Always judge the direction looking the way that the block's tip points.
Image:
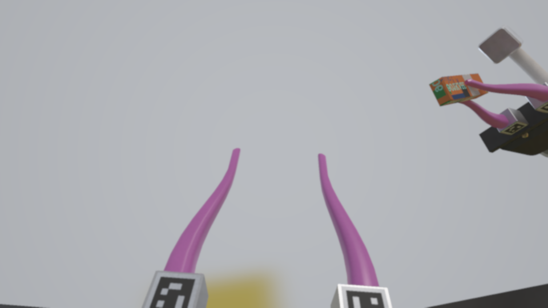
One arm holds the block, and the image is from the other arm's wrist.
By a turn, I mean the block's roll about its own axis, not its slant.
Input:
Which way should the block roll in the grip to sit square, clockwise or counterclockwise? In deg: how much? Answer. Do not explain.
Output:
14 degrees clockwise
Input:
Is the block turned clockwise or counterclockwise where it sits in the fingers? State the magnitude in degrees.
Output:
14 degrees counterclockwise
